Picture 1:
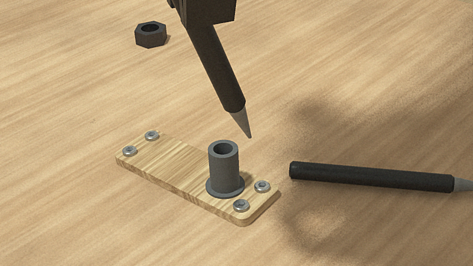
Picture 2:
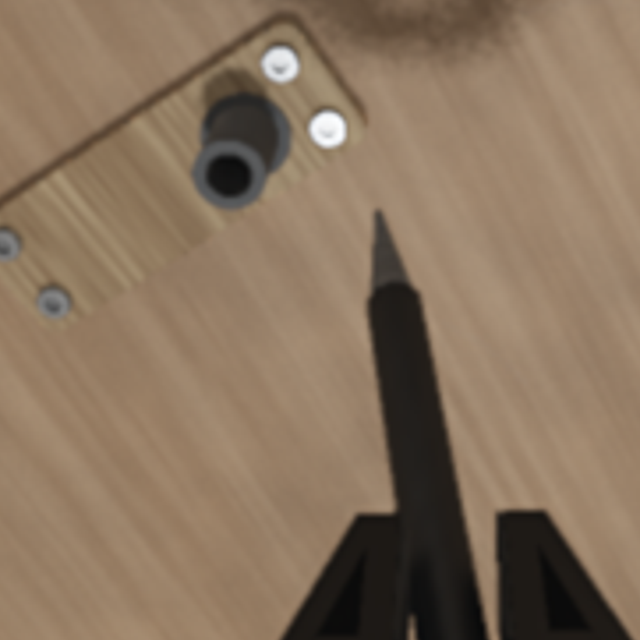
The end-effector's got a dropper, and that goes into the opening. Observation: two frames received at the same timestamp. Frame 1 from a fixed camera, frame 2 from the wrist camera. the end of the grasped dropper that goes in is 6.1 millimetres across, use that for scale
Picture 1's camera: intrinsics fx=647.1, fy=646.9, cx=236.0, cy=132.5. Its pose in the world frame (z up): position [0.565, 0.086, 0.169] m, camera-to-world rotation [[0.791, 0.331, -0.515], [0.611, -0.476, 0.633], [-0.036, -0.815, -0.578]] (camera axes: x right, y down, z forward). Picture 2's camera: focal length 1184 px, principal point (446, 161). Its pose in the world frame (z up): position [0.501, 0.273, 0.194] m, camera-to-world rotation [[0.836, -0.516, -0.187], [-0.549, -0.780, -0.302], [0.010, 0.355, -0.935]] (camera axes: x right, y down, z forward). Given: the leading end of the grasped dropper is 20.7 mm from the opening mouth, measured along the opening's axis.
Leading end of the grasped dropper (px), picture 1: (249, 137)
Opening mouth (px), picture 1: (223, 148)
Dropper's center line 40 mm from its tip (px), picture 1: (211, 52)
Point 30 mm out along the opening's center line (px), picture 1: (218, 80)
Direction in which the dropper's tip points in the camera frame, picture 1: [0.29, 0.61, 0.74]
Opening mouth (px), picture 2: (229, 175)
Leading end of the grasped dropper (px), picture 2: (378, 212)
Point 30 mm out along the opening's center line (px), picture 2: (192, 259)
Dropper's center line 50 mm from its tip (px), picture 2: (432, 526)
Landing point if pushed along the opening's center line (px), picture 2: (384, 159)
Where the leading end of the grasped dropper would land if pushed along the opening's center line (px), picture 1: (251, 185)
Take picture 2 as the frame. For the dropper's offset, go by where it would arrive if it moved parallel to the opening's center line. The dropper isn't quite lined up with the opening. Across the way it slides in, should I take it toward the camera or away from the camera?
away
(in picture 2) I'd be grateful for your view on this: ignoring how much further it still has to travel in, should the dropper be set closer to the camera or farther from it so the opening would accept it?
farther
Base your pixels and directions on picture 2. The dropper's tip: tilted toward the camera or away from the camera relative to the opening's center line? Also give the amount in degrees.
Toward, 16°
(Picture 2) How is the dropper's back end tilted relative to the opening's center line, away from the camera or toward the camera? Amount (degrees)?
Away, 16°
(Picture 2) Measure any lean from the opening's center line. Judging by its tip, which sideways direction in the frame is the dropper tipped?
Left
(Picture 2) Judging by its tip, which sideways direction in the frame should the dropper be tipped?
Right
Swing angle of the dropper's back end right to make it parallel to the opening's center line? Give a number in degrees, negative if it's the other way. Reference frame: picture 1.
15
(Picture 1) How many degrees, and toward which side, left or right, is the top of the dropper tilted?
15 degrees, left
